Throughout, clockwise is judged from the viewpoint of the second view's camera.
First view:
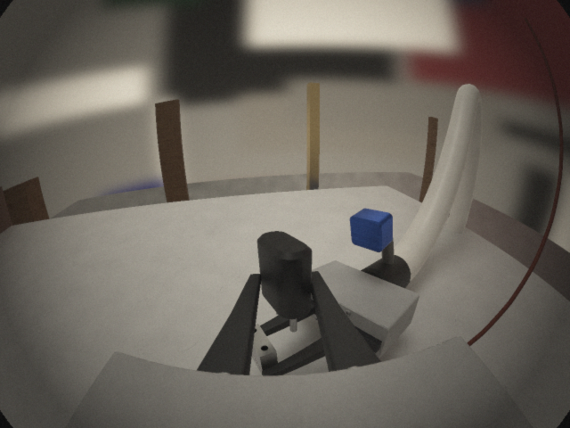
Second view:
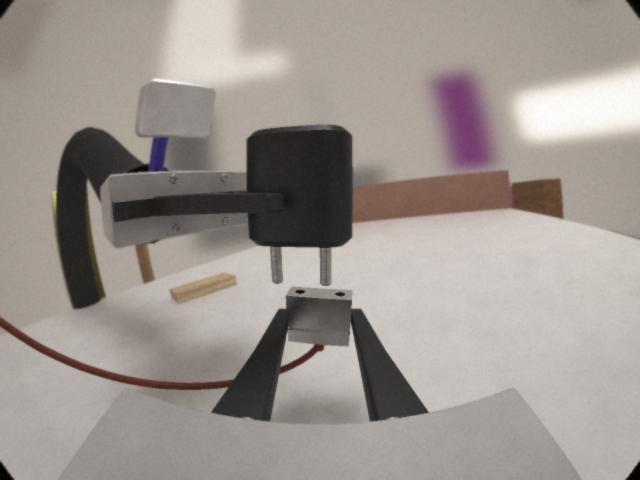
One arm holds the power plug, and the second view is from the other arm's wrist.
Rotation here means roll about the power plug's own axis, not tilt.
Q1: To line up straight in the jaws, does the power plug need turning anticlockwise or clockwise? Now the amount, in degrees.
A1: Clockwise, 27 degrees

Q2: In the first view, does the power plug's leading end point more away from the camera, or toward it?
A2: Away
